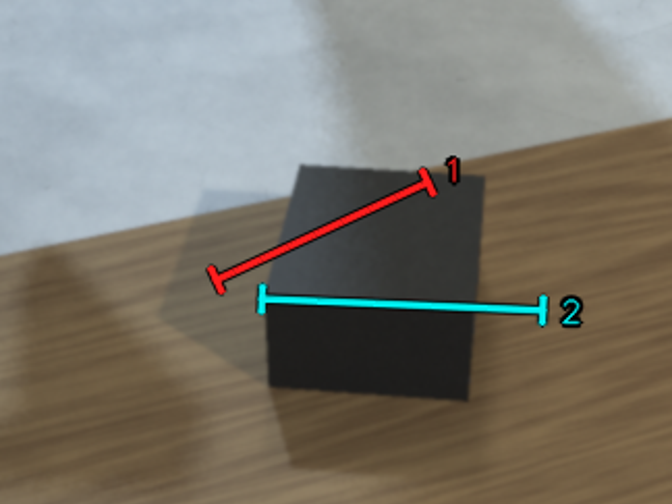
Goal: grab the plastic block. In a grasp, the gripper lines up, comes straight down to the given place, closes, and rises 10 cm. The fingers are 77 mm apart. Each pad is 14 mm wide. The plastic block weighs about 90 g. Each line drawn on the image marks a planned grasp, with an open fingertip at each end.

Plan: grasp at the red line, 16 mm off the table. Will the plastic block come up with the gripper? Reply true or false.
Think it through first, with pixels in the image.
Open fingertips: [216, 279] and [427, 182]
Way in: clear.
The fingers overlap it by 14 mm from their tips.
They meet a corner or a slope.
That's too steep for friction to hold.
Answer: false
